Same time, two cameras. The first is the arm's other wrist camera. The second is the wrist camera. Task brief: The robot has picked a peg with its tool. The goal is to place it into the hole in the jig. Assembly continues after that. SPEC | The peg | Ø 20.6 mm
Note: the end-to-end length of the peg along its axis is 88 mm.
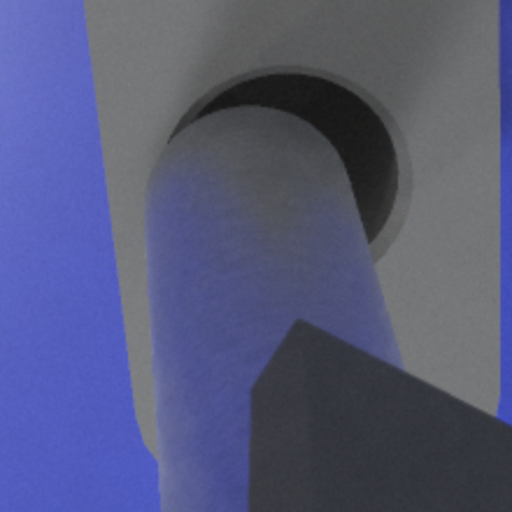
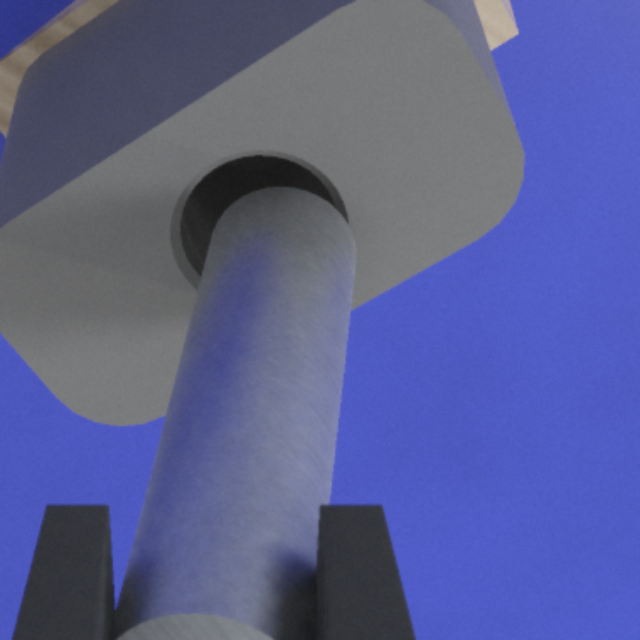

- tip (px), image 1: (247, 208)
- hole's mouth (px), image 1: (285, 186)
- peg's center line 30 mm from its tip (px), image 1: (269, 332)
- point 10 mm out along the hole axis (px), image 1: (287, 233)
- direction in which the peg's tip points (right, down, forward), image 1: [-0.04, -0.53, 0.85]
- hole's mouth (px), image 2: (259, 234)
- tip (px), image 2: (282, 255)
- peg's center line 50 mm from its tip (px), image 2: (244, 463)
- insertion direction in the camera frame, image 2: [0.00, -0.66, 0.75]
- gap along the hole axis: 1 mm
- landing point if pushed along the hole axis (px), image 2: (282, 250)
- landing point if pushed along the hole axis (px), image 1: (247, 202)

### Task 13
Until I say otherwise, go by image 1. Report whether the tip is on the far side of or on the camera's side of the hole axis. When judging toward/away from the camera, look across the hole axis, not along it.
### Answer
far side

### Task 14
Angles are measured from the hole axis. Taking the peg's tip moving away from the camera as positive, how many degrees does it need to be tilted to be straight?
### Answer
-6°

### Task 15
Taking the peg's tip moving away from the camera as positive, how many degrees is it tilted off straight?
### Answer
6°

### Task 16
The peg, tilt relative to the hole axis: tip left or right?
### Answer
left

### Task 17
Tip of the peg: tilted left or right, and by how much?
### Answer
Left by 4°

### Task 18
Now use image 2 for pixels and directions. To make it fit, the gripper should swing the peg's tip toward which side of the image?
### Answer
Left
